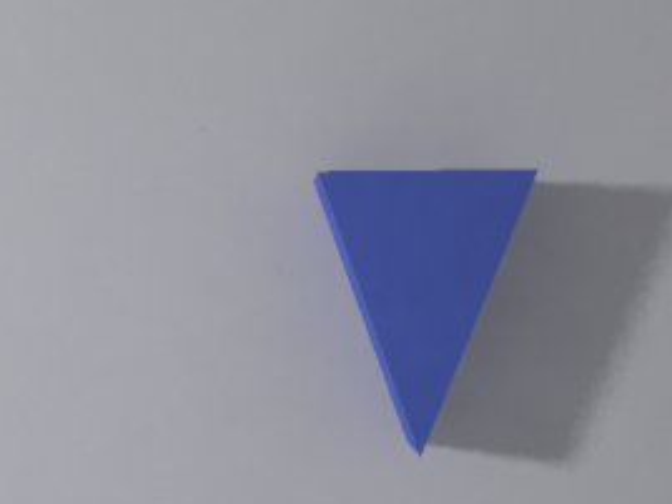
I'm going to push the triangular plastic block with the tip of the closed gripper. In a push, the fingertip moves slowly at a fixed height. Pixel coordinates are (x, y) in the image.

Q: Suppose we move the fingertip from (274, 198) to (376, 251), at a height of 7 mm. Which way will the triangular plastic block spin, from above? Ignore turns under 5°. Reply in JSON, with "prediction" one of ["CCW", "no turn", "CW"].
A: {"prediction": "CW"}
